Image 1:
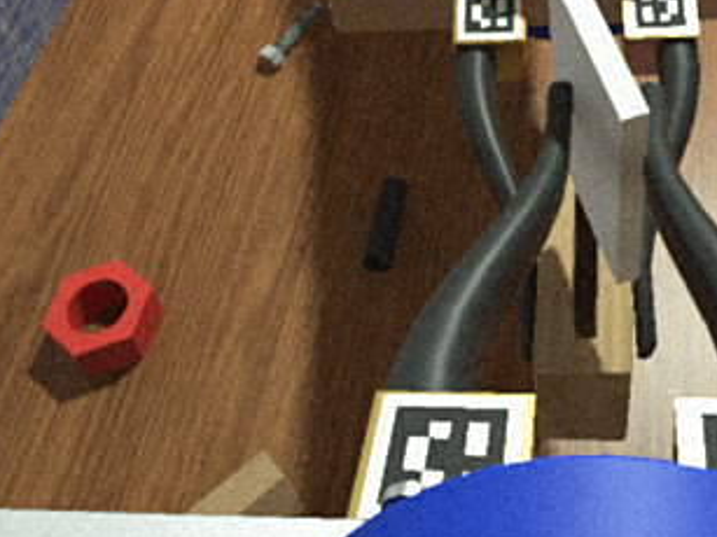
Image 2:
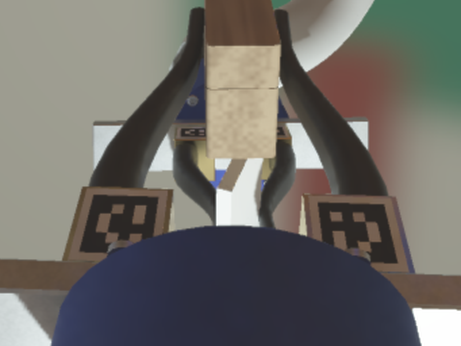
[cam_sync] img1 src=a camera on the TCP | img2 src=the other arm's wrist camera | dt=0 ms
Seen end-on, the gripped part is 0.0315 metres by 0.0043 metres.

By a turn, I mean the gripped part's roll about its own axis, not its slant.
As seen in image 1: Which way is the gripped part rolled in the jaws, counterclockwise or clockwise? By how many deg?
counterclockwise, 22°
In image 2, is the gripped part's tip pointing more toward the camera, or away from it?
toward
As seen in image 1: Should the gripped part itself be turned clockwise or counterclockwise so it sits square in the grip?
clockwise
